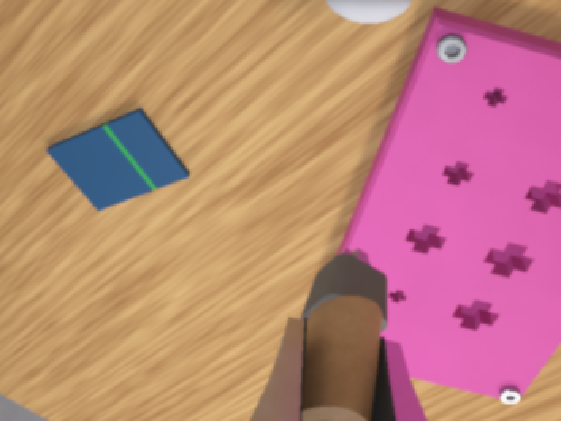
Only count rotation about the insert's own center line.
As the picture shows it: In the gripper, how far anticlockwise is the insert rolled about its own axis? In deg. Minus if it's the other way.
-17
